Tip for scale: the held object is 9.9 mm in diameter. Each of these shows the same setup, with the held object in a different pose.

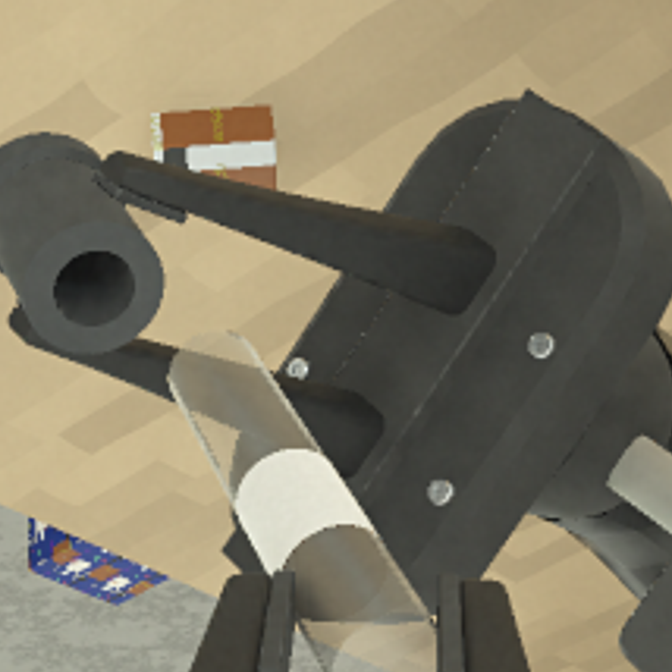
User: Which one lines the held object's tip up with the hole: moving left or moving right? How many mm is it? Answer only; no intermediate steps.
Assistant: Left, 1.2 mm
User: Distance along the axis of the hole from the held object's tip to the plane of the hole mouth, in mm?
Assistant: 52.4 mm

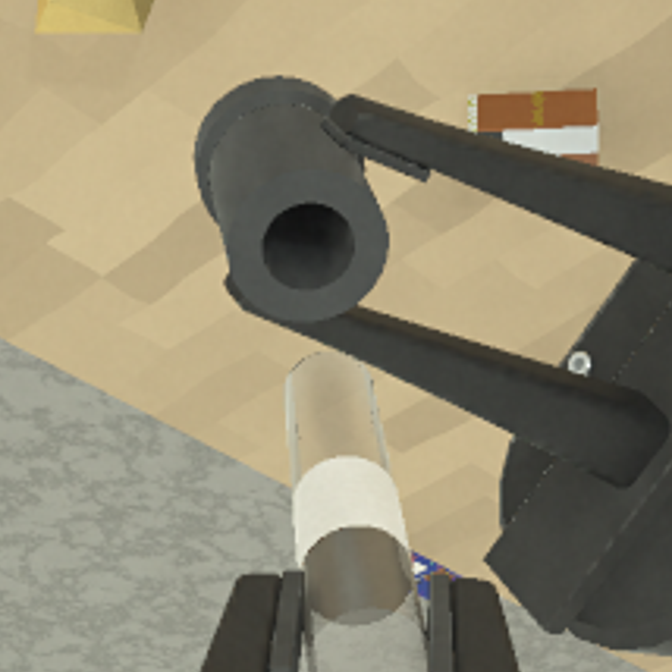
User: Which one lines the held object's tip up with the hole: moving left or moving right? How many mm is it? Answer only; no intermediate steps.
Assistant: Right, 3.0 mm
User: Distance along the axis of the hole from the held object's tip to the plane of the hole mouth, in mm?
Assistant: 22.6 mm

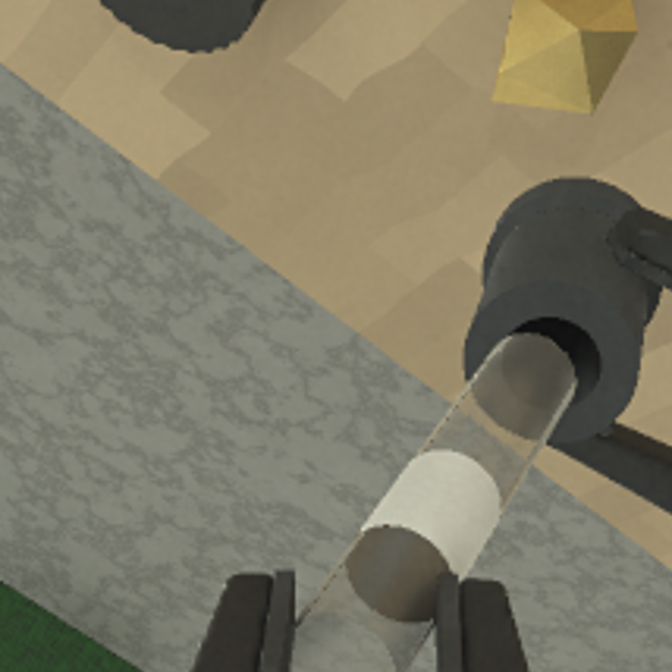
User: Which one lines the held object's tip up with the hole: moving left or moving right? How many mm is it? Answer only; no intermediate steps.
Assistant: Right, 1.6 mm
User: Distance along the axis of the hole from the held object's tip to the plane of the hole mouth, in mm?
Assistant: 5.9 mm

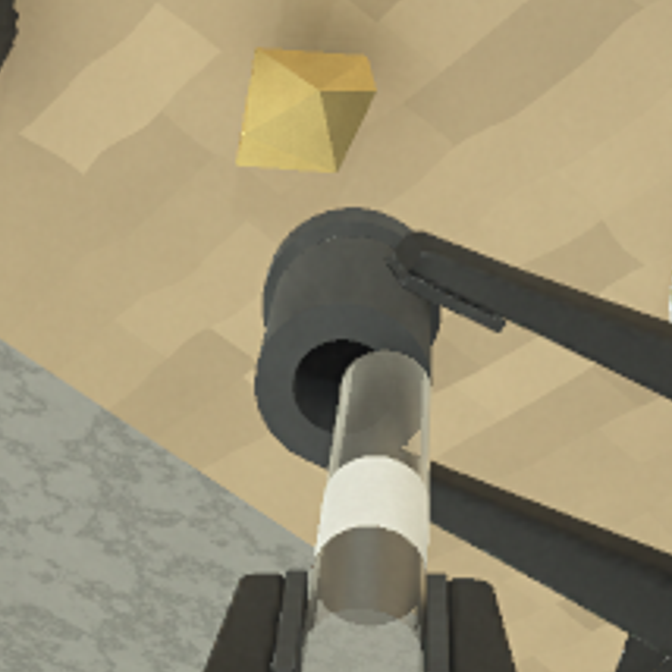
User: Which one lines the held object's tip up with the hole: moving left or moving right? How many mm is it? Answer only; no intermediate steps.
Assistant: Left, 4.7 mm
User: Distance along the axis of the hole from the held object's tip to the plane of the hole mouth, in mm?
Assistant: 0.9 mm
